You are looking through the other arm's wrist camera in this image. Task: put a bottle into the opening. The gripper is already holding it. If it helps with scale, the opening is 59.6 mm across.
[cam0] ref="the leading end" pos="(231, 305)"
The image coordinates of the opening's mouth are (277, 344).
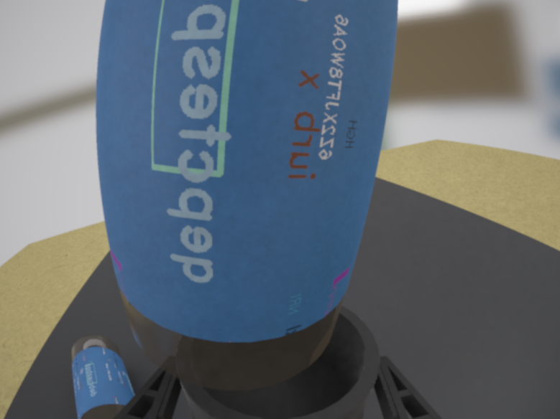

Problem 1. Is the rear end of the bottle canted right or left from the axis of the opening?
right
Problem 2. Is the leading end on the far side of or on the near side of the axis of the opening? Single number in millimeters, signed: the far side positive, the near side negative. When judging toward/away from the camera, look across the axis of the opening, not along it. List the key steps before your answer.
Leading end at (231, 305), opening at (277, 344)
Gap along the axis ≈ 21.4 mm
Pushed straight in, it lands at (237, 356)
Its miss has a component of 9.5 px to the near side
Scale that way ≈ 2.08 px/mm
Offset = 9.5 / 2.08 = 4.6 mm
Answer: -4.6
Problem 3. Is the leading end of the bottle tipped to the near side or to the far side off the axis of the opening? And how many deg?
far side, 6°
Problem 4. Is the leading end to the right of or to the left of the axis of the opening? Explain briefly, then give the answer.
Leading end at (231, 305), opening at (277, 344)
Gap along the axis ≈ 21.4 mm
Pushed straight in, it lands at (237, 356)
Its miss has a component of 40.7 px left
Scale that way ≈ 3.02 px/mm
Offset = 40.7 / 3.02 = 13.5 mm
Answer: left
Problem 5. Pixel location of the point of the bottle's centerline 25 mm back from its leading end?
(233, 228)
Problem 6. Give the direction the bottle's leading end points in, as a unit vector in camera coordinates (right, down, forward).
[-0.10, 0.93, 0.36]
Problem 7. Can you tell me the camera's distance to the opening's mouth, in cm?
9.7 cm
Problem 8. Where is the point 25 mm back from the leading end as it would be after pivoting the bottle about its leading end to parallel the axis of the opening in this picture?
(224, 223)
